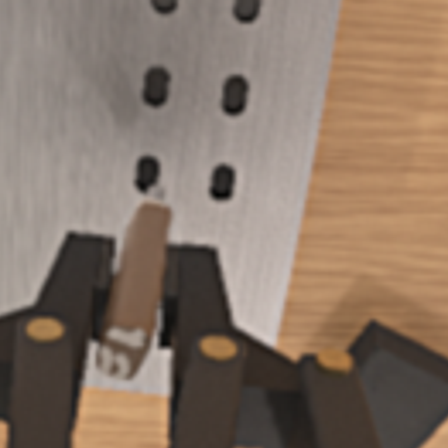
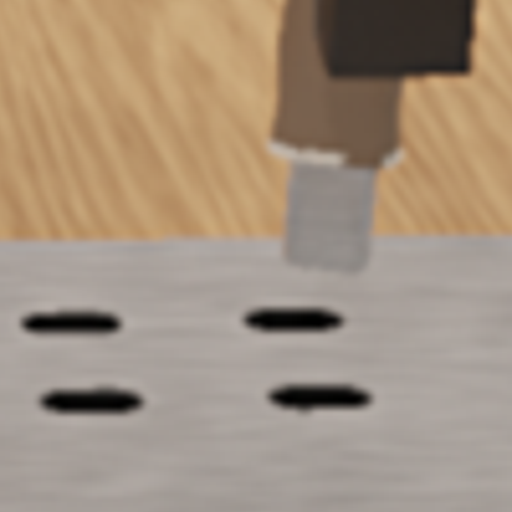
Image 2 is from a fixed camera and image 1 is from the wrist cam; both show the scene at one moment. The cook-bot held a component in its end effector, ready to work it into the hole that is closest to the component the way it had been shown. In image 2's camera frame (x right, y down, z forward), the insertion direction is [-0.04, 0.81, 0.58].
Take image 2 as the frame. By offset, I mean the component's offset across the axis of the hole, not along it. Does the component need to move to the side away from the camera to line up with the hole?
No

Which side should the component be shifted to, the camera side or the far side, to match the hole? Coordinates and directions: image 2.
The camera side, 1.7 mm.

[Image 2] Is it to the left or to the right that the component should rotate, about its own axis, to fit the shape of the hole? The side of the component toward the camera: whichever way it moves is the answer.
right

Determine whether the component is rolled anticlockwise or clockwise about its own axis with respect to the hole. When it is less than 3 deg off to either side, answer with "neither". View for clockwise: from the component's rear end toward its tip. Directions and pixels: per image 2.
clockwise

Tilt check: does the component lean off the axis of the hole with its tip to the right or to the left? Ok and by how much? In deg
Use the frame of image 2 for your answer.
left, 1 deg

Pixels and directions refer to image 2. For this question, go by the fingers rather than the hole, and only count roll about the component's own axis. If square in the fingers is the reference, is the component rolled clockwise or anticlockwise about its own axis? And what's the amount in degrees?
clockwise, 17 deg

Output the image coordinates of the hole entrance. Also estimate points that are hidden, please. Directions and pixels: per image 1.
(147, 175)

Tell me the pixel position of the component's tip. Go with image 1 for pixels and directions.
(153, 200)

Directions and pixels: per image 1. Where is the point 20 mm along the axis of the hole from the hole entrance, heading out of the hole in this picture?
(141, 223)

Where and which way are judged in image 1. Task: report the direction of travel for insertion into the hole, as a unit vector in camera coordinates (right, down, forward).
[0.10, -0.52, 0.85]

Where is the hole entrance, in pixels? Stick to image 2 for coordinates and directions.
(319, 397)

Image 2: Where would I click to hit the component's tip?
(325, 261)

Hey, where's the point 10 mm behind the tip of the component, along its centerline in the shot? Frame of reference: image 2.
(336, 140)

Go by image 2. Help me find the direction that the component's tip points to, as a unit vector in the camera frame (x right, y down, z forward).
[-0.06, 0.79, 0.61]

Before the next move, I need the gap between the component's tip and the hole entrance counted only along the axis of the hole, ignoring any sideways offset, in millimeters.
10.6 mm

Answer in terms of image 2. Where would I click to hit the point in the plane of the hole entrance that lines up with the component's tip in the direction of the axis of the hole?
(317, 387)

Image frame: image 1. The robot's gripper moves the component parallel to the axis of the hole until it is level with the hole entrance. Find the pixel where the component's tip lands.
(156, 176)
